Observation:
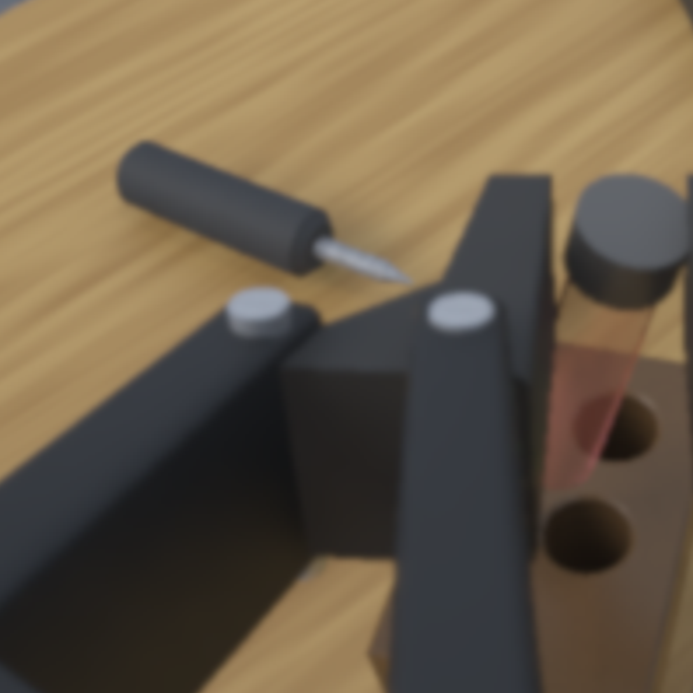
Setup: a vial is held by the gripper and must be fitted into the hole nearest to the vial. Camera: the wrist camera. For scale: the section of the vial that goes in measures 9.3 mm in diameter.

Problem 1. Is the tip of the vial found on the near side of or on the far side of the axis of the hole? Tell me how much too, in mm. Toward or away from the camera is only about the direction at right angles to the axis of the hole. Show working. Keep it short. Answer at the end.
Leading end at (553, 458), hole at (587, 533)
Gap along the axis ≈ 12.3 mm
Pushed straight in, it lands at (557, 510)
Its miss has a component of 24.8 px to the far side
Scale that way ≈ 6.88 px/mm
Offset = 24.8 / 6.88 = 3.6 mm
So: 3.6 mm to the far side
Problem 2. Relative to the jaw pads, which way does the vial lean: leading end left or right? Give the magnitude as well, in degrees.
12° left
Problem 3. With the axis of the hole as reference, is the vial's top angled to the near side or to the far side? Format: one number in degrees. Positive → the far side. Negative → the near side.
-4
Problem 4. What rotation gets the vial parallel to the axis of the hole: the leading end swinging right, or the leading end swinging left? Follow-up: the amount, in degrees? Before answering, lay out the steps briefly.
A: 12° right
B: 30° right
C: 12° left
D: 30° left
Leading end at (553, 458)
30 mm back along its center line: (604, 311)
If it were straight, that would be at (541, 296)
The difference has a component of 61.6 px right
At about 10.15 px/mm, that's 61.6 / 10.15 = 6.1 mm
Its top leans asin(6.1 / 30) = 12° that way, so its leading end points left
So: A
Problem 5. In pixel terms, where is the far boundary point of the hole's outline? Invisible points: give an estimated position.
(584, 496)
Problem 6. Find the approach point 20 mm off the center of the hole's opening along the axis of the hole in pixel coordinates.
(583, 447)
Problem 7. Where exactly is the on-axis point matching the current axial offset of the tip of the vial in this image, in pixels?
(585, 482)
